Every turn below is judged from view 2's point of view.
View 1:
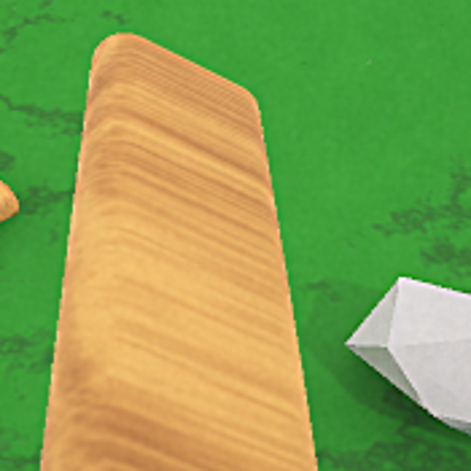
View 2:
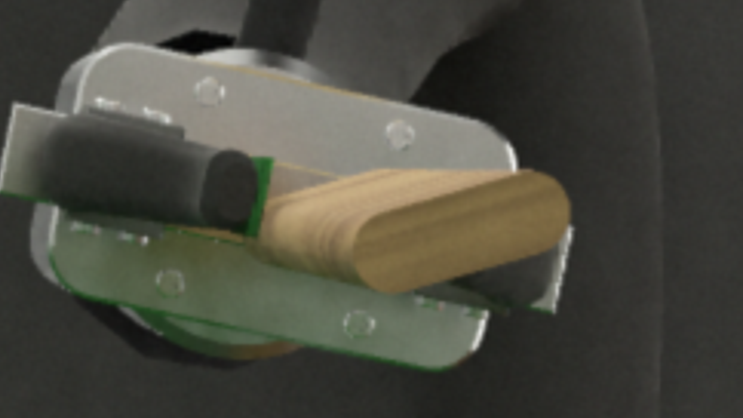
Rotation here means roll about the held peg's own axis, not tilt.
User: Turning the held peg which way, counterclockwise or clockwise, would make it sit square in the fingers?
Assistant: Clockwise
